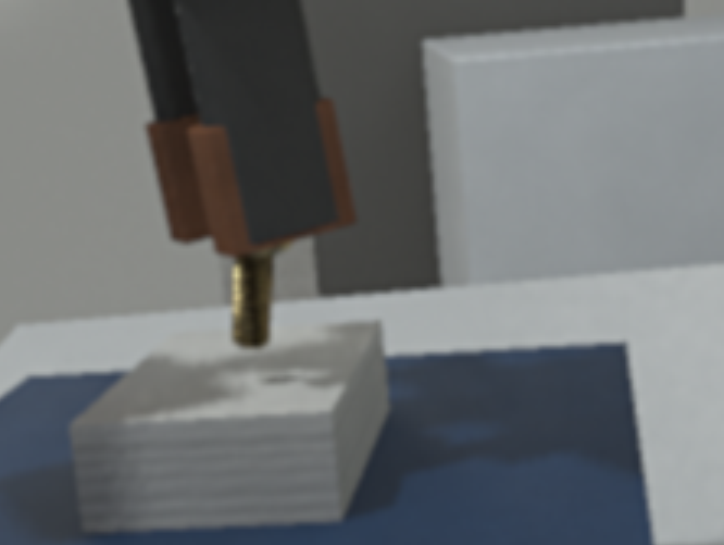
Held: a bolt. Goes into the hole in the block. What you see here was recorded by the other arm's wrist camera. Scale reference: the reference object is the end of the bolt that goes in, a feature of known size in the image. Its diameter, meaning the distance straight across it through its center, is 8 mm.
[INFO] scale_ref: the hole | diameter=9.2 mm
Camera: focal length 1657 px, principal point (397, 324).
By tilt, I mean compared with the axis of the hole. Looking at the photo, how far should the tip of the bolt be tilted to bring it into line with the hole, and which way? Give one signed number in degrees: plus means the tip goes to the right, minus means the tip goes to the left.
7°

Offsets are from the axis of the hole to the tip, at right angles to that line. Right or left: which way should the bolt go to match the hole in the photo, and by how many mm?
Right, 5.7 mm

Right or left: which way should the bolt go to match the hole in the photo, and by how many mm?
Right, 5.7 mm

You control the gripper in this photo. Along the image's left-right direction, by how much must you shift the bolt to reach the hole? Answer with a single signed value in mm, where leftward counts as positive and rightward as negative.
-5.7 mm

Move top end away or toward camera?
away
